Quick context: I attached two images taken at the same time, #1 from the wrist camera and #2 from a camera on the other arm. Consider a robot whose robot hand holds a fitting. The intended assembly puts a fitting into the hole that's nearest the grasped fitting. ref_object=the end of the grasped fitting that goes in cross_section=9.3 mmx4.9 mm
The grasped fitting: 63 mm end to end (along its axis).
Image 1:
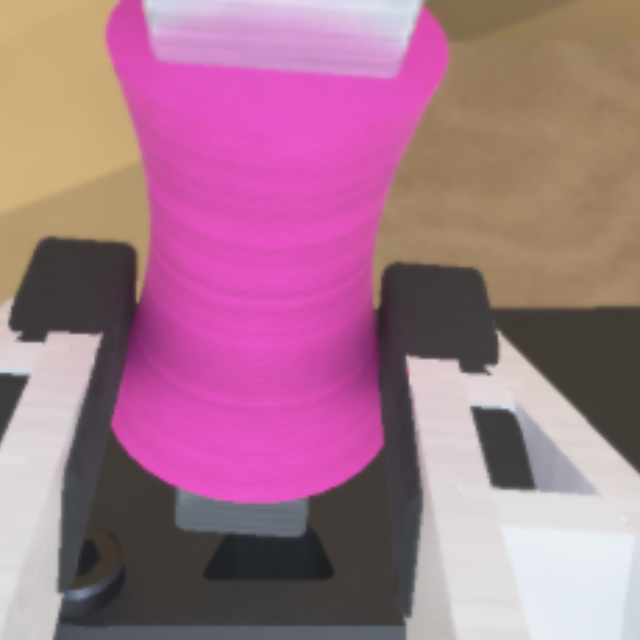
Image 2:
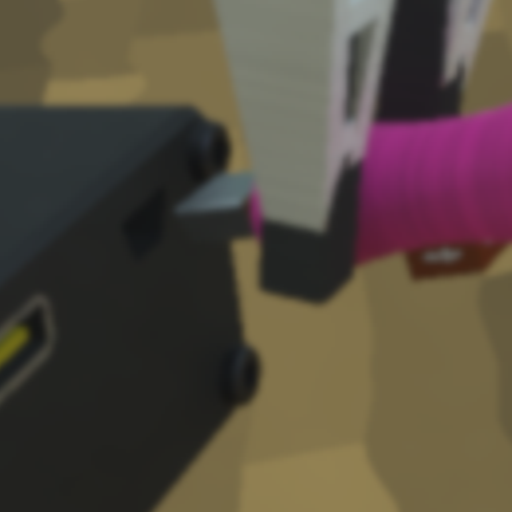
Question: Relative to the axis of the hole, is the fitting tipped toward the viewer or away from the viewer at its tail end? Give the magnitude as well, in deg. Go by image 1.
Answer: 10° toward
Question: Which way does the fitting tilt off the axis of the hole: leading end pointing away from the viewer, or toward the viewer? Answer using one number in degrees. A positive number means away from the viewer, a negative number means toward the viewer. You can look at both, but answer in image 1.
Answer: 10
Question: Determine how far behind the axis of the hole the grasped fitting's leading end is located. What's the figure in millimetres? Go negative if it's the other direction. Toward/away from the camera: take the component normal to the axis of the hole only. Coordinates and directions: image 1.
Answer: -0.6
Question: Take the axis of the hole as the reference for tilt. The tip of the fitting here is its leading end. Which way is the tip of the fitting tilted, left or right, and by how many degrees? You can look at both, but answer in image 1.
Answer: Left, 5 degrees
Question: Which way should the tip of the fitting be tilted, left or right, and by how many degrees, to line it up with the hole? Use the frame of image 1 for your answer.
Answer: Right, 5 degrees
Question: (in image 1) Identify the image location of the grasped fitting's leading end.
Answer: (242, 505)
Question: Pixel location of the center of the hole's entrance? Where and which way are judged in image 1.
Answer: (270, 551)
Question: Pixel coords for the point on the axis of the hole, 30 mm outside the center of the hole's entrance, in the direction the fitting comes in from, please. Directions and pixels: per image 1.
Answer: (250, 209)
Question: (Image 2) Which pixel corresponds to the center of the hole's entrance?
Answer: (146, 227)
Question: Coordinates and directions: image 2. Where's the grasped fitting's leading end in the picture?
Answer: (203, 213)
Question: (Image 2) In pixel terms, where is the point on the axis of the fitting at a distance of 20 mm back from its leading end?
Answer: (379, 190)
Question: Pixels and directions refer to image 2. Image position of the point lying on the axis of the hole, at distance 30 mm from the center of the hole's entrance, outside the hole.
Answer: (435, 227)
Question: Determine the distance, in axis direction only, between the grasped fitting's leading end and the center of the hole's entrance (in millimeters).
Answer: 5.3
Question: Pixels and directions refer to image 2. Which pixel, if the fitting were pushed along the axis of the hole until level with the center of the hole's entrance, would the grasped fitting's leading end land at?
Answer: (153, 213)
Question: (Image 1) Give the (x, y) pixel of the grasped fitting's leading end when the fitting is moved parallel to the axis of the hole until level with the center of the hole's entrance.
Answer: (245, 560)
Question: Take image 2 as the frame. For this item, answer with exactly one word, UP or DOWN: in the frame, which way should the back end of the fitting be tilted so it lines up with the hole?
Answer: DOWN
